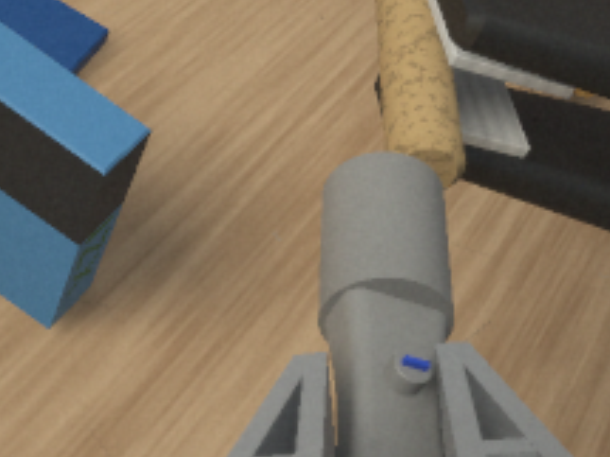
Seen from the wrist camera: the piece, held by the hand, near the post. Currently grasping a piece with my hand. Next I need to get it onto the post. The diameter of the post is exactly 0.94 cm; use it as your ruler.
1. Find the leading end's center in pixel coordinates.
(382, 195)

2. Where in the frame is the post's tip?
(426, 171)

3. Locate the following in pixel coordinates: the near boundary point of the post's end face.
(425, 148)

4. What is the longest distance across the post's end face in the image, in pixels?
61 px

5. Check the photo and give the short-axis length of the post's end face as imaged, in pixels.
45 px

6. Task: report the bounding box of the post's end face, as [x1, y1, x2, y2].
[396, 148, 457, 194]

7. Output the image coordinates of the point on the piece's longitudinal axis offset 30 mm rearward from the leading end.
(388, 415)

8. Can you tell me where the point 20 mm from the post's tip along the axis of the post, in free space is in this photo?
(440, 300)

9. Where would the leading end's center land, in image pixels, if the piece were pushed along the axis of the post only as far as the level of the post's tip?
(381, 170)

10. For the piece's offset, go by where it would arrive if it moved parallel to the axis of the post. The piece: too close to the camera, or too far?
Too close

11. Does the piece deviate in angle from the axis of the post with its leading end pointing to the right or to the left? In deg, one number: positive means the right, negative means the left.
1.4
